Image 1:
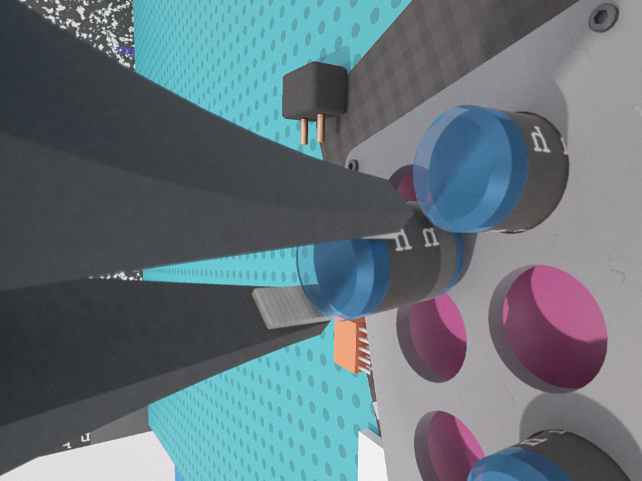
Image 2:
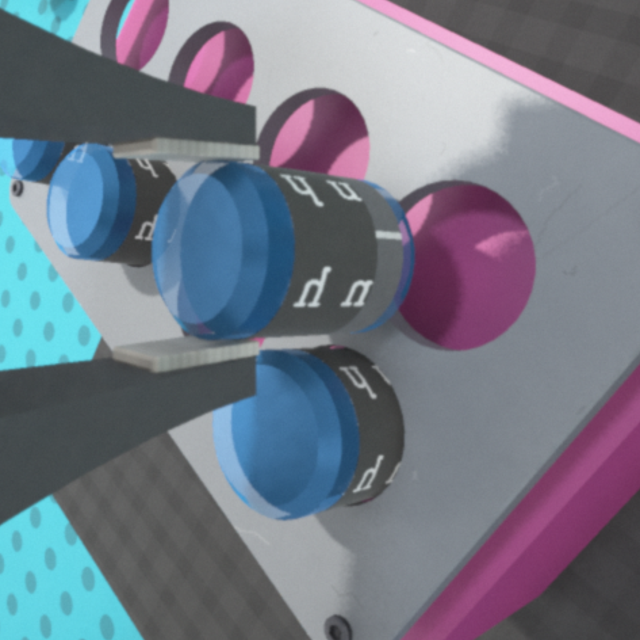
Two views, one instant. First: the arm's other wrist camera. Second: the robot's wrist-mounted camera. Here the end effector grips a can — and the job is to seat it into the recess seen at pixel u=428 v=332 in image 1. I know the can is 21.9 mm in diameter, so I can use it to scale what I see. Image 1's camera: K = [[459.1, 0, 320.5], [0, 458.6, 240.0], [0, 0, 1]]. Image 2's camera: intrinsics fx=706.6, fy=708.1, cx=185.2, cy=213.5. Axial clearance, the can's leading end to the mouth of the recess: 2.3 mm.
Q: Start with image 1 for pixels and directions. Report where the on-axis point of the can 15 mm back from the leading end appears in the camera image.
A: (380, 256)

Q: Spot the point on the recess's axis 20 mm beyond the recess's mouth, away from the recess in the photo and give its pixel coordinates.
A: (358, 344)

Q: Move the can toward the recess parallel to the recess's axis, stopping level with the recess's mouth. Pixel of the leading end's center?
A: (434, 249)

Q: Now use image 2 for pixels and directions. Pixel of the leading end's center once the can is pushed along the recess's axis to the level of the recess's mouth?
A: (367, 257)

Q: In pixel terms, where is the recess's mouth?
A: (307, 157)

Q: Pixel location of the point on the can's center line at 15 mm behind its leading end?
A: (283, 252)

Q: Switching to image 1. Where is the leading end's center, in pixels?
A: (426, 249)

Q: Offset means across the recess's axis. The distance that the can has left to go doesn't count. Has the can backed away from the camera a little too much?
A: No

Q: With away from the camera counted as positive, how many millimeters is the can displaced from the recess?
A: -5.9 mm

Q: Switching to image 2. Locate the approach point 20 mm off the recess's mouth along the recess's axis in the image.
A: (222, 132)

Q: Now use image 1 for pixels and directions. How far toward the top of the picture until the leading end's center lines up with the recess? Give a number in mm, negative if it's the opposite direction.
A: -18.8

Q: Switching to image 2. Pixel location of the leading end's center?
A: (358, 255)

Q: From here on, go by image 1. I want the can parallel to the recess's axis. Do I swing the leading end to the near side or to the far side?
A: Near side

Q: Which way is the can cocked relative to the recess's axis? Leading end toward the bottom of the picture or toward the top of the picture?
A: Up

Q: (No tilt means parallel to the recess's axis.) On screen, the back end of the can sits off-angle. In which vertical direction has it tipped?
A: Down

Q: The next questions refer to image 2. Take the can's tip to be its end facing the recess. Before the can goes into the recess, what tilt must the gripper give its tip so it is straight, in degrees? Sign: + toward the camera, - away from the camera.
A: -7°
